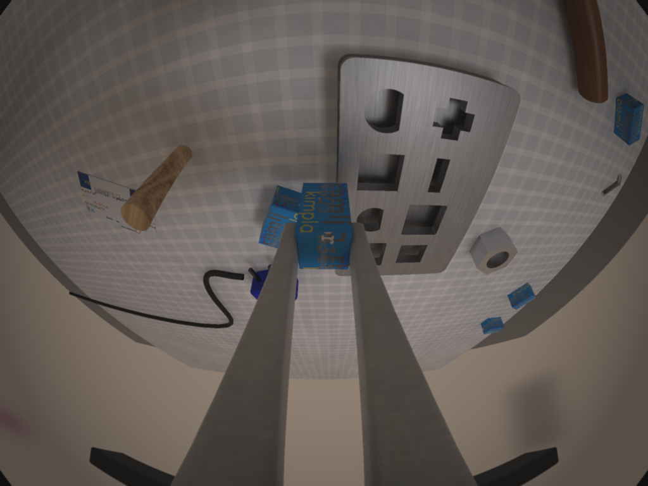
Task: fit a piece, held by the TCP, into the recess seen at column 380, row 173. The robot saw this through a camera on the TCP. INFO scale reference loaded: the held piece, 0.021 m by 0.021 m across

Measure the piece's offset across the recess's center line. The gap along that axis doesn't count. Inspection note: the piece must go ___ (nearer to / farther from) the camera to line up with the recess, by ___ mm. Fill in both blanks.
Nearer to, 4.6 mm
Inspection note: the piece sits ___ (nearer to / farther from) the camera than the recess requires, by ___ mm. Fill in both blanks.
Farther from, 4.6 mm
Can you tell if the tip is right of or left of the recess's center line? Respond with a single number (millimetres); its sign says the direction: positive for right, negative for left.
-30.1
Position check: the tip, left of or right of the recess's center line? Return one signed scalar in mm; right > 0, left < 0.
-30.1
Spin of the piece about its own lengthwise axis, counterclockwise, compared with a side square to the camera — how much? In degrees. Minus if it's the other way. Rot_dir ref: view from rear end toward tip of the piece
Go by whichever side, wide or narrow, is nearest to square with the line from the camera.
1
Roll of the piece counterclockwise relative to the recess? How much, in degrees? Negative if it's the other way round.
-1
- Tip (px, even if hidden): [325, 200]
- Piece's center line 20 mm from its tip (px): [324, 225]
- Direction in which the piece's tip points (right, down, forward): [0.02, -0.70, 0.72]
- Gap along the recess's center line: 10.0 mm
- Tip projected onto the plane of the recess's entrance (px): [324, 188]
